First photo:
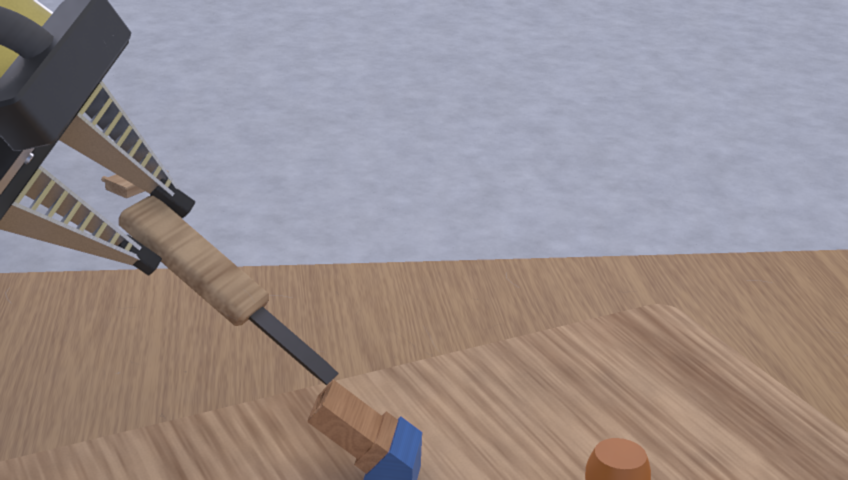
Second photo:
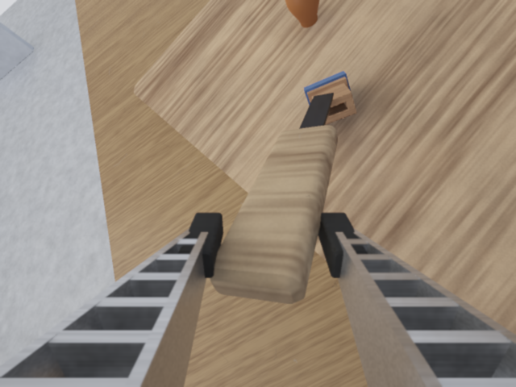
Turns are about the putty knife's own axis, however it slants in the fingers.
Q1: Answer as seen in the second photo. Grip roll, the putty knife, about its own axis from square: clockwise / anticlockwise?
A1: anticlockwise
